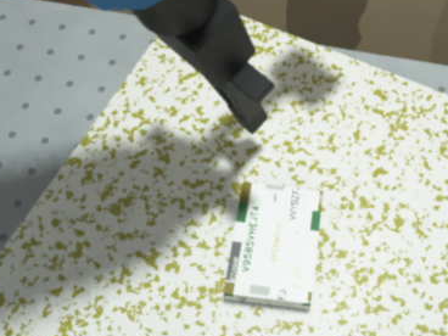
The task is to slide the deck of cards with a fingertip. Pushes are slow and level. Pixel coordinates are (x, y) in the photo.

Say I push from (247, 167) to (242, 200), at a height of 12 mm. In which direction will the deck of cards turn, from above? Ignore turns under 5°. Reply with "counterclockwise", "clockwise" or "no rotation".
counterclockwise

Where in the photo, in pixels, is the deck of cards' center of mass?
(275, 243)

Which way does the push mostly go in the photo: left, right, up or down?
down
